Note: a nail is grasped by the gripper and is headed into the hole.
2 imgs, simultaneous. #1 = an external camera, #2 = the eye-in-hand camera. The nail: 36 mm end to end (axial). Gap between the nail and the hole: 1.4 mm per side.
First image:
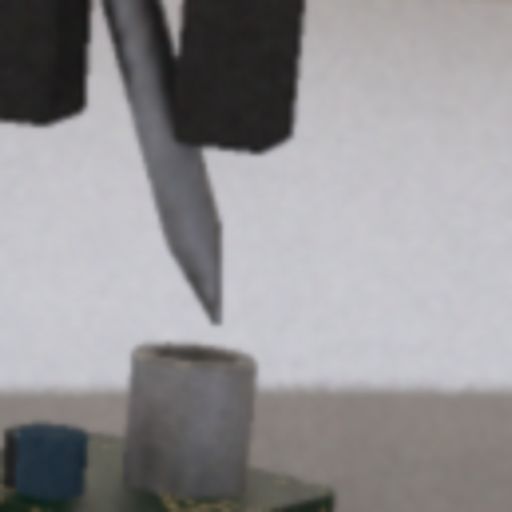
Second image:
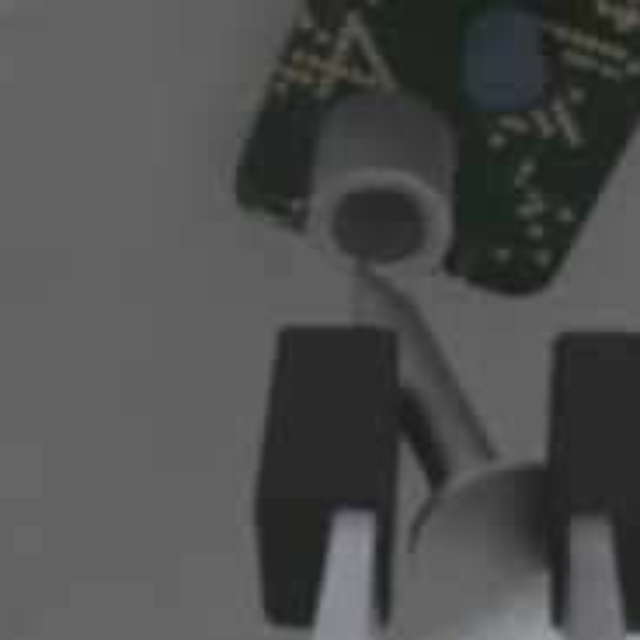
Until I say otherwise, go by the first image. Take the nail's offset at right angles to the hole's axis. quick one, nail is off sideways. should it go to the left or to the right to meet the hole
to the left

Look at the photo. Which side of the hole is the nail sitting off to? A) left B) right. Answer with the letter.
B

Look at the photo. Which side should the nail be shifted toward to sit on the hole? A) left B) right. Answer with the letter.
A

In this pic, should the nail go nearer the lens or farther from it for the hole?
Nearer

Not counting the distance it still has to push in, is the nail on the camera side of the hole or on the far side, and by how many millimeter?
On the far side, 1.2 mm.

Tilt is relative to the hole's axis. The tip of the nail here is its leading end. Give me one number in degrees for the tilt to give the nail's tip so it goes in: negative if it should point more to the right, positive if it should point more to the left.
+20°

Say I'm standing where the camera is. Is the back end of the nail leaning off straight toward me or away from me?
Away
